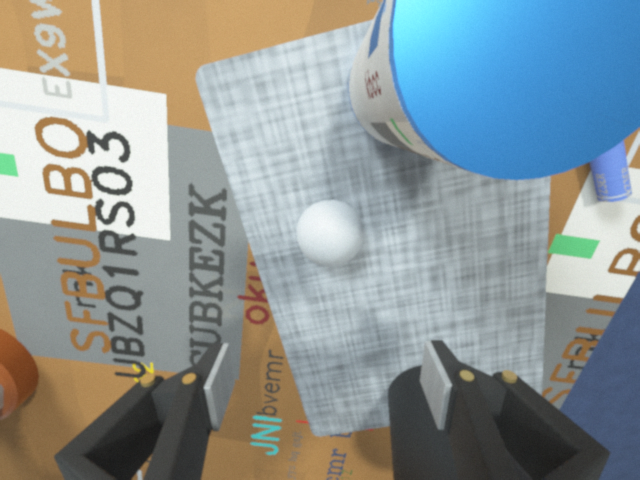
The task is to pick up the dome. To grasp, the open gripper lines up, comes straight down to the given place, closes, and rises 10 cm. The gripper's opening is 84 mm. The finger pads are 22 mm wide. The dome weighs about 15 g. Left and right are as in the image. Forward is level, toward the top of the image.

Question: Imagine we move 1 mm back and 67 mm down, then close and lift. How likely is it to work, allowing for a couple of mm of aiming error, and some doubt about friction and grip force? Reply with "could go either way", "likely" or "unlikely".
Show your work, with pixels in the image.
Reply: Open fingertips: (260, 288) and (390, 286)
Their height above the table: 23 mm
Way in: clear.
Between the pads: nothing. They close 9 mm short of it.
Answer: unlikely
